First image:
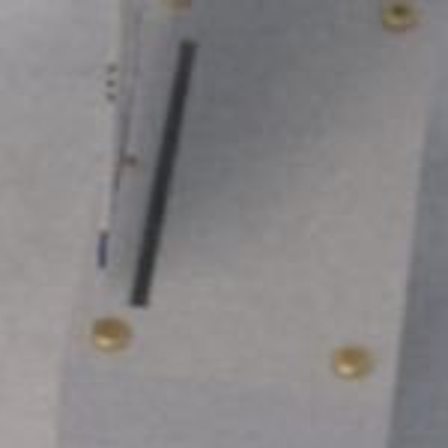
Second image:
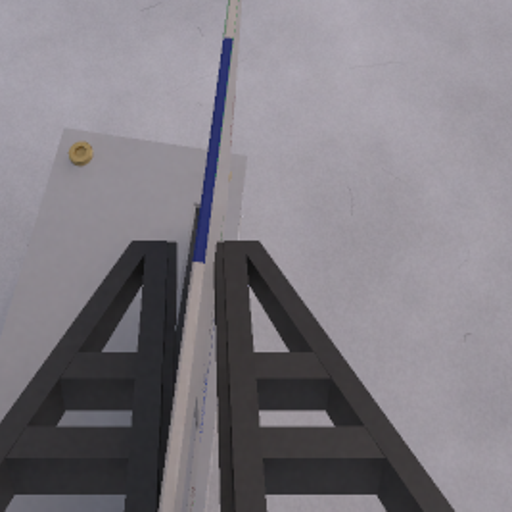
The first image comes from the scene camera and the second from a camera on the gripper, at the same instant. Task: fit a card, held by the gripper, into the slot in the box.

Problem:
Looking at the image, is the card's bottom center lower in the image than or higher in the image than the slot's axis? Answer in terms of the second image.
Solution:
Lower
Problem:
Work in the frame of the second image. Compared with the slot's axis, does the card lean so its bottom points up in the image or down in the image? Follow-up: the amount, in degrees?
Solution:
0°
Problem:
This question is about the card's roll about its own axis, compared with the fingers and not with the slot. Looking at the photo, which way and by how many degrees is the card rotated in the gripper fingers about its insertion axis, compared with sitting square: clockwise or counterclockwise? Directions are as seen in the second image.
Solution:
clockwise, 8°
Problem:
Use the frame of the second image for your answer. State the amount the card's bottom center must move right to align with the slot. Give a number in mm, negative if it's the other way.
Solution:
-5.5
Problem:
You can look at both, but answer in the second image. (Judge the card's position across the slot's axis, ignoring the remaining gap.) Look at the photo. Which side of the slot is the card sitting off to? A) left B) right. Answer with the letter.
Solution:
B
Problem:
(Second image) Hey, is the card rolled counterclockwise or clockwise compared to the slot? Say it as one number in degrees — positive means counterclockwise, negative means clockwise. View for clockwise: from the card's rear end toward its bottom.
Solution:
1
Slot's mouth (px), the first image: (164, 165)
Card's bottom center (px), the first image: (124, 135)
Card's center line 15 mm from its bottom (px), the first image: (129, 42)
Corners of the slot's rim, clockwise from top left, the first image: (180, 36), (197, 38), (147, 304), (129, 302)
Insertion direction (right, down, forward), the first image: [-0.01, 0.67, 0.74]
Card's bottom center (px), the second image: (207, 361)
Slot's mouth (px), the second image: (177, 359)
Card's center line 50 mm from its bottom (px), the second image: (208, 291)
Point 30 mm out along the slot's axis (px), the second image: (170, 324)
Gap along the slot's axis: 4.3 mm
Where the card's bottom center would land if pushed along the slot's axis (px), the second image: (207, 365)
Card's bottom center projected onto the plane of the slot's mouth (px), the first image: (122, 160)
